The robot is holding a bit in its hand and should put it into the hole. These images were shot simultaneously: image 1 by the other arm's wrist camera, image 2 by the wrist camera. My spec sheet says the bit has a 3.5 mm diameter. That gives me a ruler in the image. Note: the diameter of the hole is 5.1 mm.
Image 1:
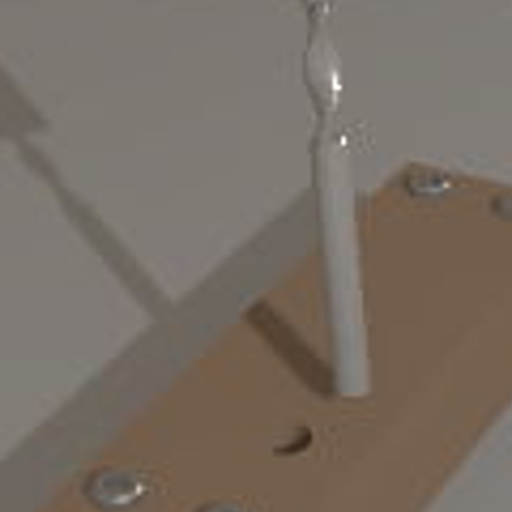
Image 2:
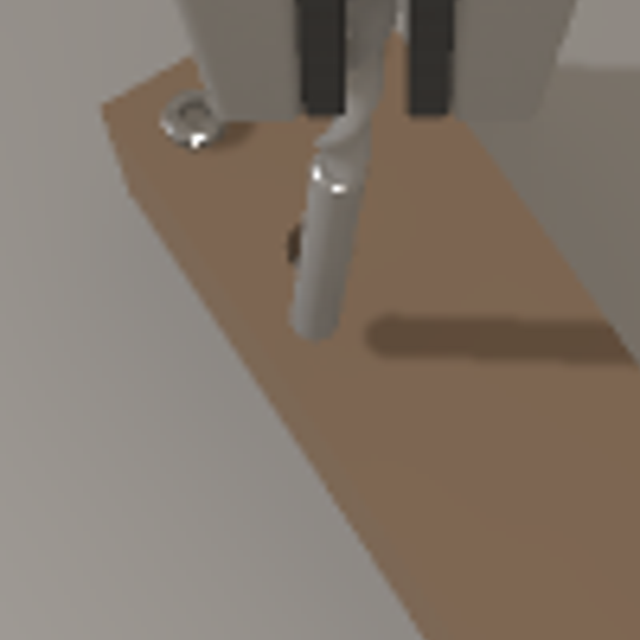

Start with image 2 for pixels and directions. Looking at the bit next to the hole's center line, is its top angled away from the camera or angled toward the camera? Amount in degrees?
toward, 1.5°

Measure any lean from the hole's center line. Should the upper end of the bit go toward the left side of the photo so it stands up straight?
Yes

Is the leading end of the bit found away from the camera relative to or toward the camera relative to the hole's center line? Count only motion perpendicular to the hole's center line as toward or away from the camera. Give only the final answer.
toward
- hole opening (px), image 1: (285, 438)
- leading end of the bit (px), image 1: (352, 392)
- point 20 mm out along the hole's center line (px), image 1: (275, 254)
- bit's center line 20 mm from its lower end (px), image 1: (333, 195)
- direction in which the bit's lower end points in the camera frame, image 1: [0.05, 0.87, 0.49]
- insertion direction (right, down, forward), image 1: [-0.03, 0.81, 0.59]
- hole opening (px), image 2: (320, 246)
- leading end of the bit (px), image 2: (314, 321)
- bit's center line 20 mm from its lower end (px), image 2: (333, 204)
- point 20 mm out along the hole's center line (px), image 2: (298, 124)
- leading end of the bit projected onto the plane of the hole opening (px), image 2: (317, 335)
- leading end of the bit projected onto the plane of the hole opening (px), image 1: (353, 414)

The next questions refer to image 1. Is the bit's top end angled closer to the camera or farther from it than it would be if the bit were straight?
It's angled farther from the camera.

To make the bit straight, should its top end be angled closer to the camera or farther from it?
It should be angled closer to the camera.
